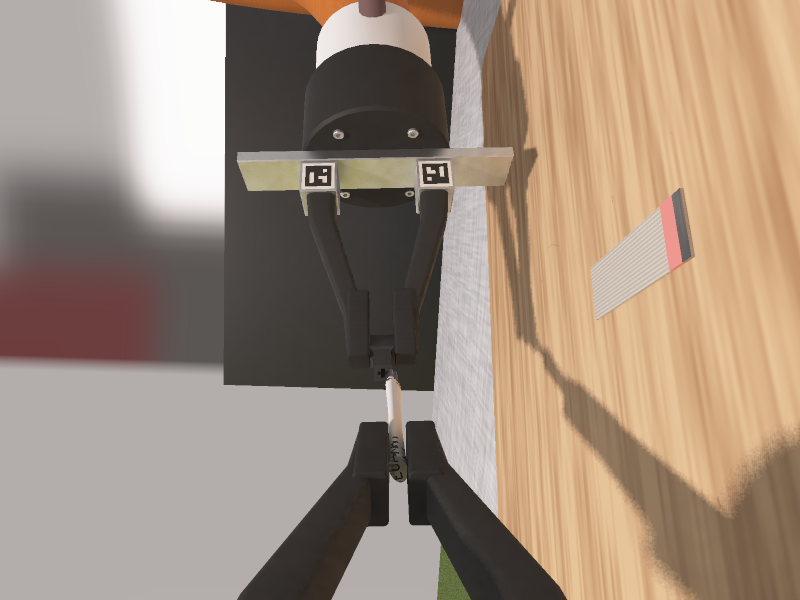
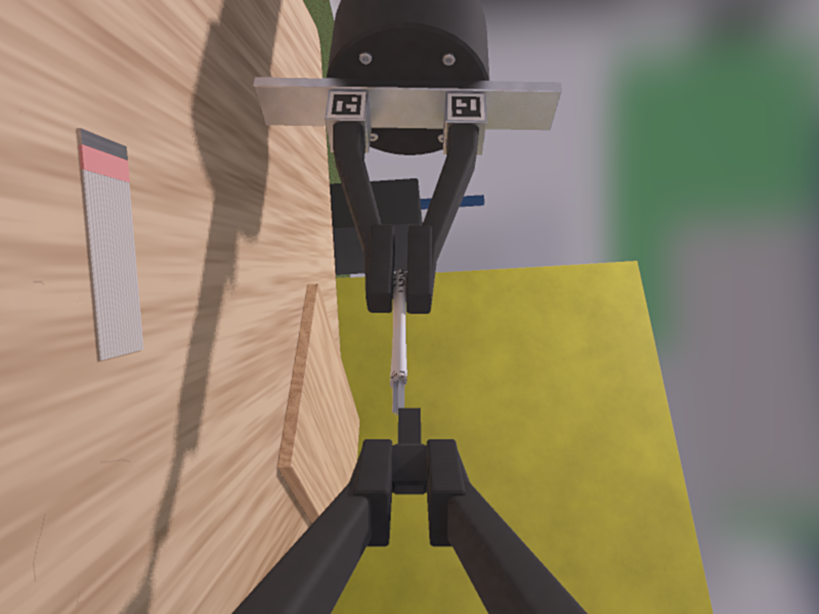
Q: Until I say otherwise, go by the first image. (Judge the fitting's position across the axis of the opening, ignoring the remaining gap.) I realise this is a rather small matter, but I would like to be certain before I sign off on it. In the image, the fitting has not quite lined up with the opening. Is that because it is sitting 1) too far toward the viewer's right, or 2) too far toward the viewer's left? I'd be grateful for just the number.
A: 1
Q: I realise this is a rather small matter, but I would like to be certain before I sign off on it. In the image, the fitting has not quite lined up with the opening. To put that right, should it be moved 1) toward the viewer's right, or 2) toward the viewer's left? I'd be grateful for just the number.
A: 2
